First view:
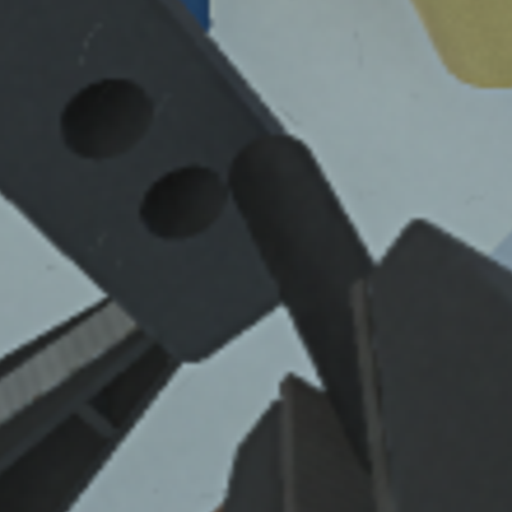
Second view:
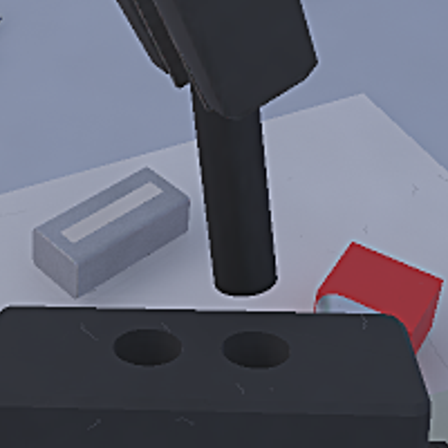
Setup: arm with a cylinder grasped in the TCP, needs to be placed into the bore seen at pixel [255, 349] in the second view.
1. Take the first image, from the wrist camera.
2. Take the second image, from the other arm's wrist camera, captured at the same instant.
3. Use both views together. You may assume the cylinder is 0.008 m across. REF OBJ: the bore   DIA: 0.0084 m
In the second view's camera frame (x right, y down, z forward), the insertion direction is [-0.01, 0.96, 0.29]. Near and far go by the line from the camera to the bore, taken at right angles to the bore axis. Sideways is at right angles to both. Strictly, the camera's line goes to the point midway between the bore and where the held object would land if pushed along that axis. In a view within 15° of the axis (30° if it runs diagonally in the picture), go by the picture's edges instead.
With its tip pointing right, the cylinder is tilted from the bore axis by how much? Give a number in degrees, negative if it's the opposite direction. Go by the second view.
7.4
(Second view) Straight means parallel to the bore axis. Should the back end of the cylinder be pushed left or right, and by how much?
Right, 7.4°
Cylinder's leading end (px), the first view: (271, 173)
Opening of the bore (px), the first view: (184, 203)
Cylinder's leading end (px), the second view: (245, 280)
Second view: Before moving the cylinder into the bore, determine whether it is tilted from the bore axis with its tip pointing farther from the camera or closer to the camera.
Farther
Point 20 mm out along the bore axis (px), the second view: (261, 196)
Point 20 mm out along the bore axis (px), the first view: (262, 347)
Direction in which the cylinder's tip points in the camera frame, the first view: [-0.25, -0.40, 0.88]
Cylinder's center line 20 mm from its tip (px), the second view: (229, 134)
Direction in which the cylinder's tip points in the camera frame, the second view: [0.12, 0.94, 0.32]
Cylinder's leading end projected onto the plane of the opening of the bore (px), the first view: (252, 142)
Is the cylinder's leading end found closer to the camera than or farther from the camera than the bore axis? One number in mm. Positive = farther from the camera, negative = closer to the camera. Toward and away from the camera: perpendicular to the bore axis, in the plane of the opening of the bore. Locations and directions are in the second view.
8.3
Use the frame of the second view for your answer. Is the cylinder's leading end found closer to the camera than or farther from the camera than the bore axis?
Farther
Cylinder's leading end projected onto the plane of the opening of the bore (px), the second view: (244, 313)
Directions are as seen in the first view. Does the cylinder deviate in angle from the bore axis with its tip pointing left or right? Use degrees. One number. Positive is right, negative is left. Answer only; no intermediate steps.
2.9
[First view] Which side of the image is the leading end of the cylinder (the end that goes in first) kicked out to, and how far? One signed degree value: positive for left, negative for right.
-2.9°
